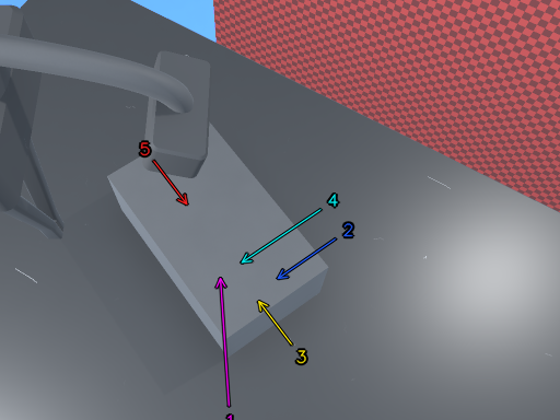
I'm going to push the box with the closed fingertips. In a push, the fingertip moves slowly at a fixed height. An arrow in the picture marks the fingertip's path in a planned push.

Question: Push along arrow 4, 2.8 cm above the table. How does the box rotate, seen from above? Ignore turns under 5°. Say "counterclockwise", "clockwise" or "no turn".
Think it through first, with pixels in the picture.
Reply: The push goes from (320, 209) to (242, 262).
In the picture, it goes mostly left.
The center of mass is at (216, 236).
The push's line passes below the center of mass.
Pushing left, below the center of mass, turns it clockwise.
Answer: clockwise
